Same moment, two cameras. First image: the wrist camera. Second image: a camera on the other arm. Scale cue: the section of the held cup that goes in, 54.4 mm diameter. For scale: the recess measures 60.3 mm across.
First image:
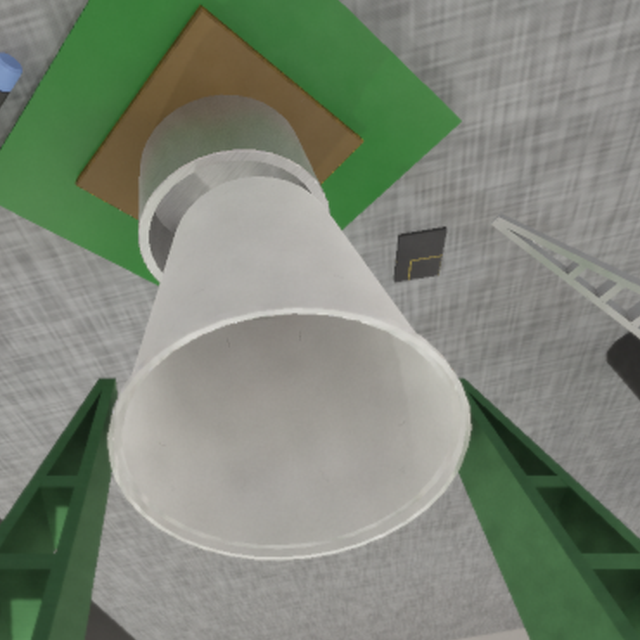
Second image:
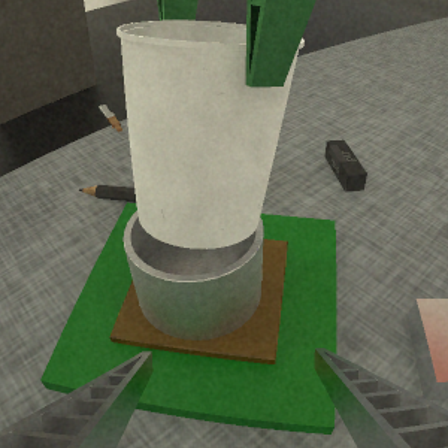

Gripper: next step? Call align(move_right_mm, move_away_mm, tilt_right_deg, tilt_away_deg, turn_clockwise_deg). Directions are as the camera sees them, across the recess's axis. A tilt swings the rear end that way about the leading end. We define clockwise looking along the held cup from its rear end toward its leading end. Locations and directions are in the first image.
align(-5.2, 0.4, 3, 10, 0)
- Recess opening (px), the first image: (235, 237)
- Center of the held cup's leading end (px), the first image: (254, 254)
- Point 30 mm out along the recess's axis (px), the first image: (247, 295)
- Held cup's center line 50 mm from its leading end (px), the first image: (270, 351)
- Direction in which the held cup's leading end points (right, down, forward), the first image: [0.00, -0.50, 0.87]
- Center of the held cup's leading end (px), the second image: (198, 214)
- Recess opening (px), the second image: (192, 228)
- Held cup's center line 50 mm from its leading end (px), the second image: (205, 107)
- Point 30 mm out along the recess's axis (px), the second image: (187, 176)
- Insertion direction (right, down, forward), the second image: [0.01, 0.73, 0.68]
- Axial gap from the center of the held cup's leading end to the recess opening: 11.9 mm
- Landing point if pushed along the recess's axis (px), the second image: (200, 233)
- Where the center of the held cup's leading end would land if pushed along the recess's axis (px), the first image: (249, 232)

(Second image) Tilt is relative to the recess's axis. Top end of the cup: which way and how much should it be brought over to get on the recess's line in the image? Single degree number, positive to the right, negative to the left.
-7°
